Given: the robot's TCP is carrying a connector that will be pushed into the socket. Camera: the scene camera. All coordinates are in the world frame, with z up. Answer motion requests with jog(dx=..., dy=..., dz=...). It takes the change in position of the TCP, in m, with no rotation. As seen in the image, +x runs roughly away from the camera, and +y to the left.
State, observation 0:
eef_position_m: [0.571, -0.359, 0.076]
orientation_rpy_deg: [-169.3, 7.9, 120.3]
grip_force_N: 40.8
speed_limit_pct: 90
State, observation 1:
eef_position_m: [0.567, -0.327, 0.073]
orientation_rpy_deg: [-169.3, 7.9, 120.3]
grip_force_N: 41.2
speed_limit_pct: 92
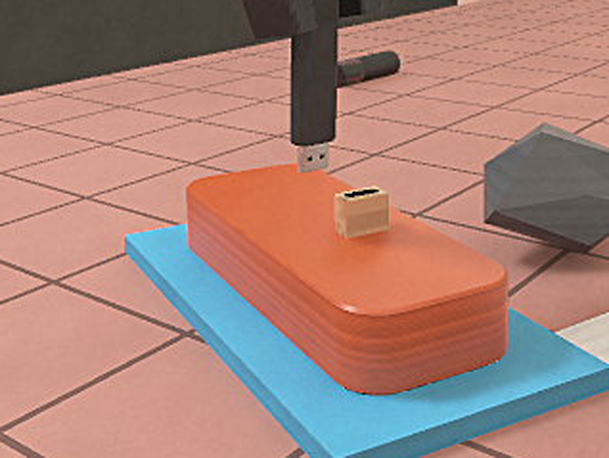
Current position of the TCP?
[0.567, -0.327, 0.073]
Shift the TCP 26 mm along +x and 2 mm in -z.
jog(dx=0.026, dy=0.000, dz=-0.002)
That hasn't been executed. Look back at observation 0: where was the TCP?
[0.571, -0.359, 0.076]
